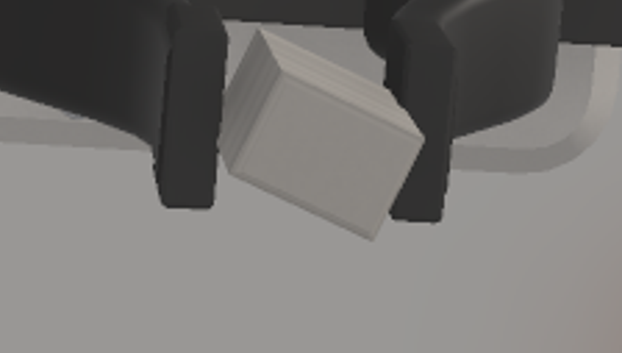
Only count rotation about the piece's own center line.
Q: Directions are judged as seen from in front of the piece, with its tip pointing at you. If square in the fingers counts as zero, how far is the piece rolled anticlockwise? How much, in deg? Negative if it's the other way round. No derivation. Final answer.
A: -22

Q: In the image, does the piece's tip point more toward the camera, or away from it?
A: Toward

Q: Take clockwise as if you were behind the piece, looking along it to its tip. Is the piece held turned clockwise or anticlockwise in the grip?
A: Anticlockwise
